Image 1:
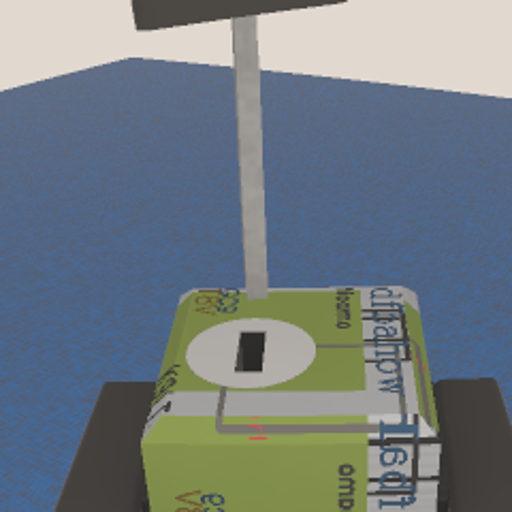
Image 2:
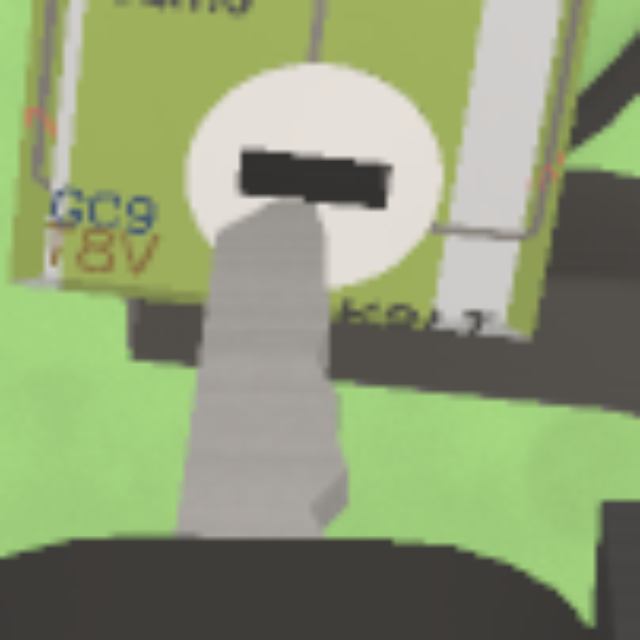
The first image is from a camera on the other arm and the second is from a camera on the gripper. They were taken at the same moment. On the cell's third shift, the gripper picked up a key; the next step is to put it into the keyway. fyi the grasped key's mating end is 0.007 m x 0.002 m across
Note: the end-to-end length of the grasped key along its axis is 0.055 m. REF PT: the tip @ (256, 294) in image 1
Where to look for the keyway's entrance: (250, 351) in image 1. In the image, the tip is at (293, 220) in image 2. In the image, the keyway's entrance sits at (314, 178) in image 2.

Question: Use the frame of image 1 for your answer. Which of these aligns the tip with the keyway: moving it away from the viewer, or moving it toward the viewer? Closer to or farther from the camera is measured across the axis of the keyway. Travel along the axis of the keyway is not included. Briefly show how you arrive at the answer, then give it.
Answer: Image 1: tip at (256, 294), keyway at (250, 351)
Image 2: tip at (293, 220), keyway at (314, 178)
Let g be the gap along the axis, d the offset away from image 1's camera, and s the offset to the right in image 1
s ≈ 0.9 mm
In image 1 it looks 5.6 mm out along the axis: 0.85 g + 0.53 d = 5.6
In image 2 it looks -1.0 mm across the axis (right is positive): -1.0 d + 0.03 s = -1.0
Solving: g = 5.9 mm, d = 1.0 mm
Answer: Toward
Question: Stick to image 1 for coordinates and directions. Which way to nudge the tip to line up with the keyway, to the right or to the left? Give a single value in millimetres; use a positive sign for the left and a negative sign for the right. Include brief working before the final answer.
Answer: Tip at (256, 294), keyway at (250, 351)
Gap along the axis ≈ 5.9 mm
Pushed straight in, it lands at (259, 345)
Its miss has a component of 9.2 px to the right
Scale that way ≈ 9.98 px/mm
Offset = 9.2 / 9.98 = 0.9 mm
Answer: 0.9
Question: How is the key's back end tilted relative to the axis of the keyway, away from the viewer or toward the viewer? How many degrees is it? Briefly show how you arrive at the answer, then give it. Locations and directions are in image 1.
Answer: Tip at (256, 294)
20 mm back along its center line: (247, 95)
If it were straight, that would be at (246, 98)
The difference has a component of 2.4 px away from the viewer
At about 3.28 px/mm, that's 2.4 / 3.28 = 0.7 mm
Its back end leans asin(0.7 / 20) = 2° that way, so its tip points toward the viewer
Answer: 2° away
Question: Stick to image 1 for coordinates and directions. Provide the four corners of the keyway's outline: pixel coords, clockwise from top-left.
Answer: (240, 331), (266, 331), (261, 372), (234, 372)
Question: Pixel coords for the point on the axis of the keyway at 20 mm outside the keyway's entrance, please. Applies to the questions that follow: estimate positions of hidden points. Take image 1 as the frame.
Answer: (239, 164)
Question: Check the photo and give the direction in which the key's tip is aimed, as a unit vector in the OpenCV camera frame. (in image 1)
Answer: [0.04, 0.93, 0.36]
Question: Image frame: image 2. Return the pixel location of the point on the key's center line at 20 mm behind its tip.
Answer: (272, 448)
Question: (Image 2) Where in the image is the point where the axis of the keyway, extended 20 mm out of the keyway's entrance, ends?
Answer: (314, 394)
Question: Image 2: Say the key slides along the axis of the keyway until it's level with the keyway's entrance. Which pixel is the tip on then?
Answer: (293, 162)
